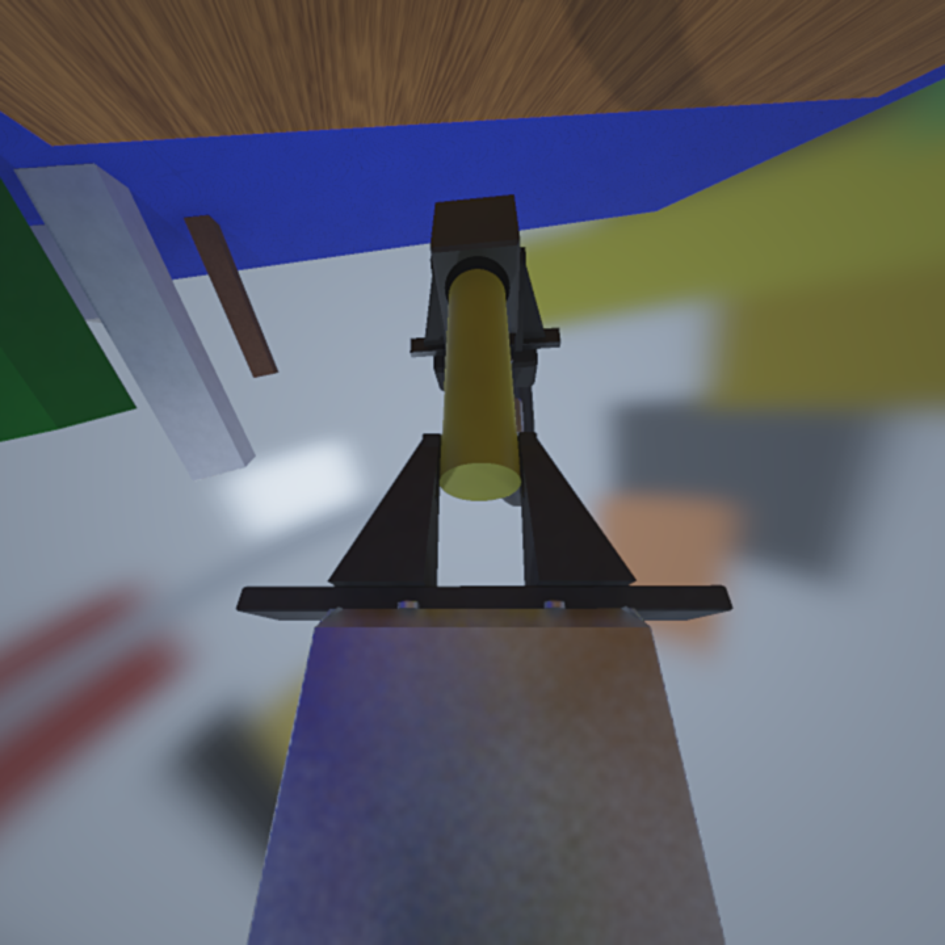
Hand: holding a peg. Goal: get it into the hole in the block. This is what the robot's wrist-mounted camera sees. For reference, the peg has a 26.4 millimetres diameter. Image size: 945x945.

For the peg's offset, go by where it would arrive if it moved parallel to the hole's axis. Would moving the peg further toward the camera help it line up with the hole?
Yes

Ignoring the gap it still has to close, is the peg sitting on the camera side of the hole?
No
